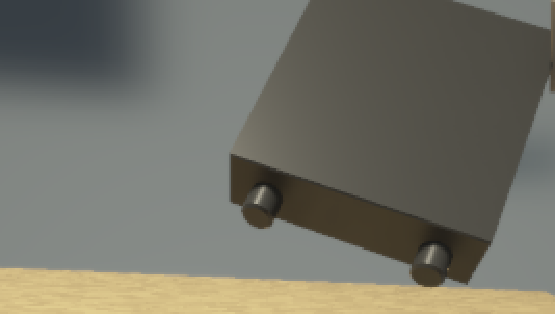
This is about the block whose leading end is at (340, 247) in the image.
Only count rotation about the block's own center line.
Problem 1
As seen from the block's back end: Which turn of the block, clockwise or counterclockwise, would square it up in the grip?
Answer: Clockwise
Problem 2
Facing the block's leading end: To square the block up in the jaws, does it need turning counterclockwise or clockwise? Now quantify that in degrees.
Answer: Counterclockwise, 25°
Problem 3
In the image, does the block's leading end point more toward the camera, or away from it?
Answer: Toward
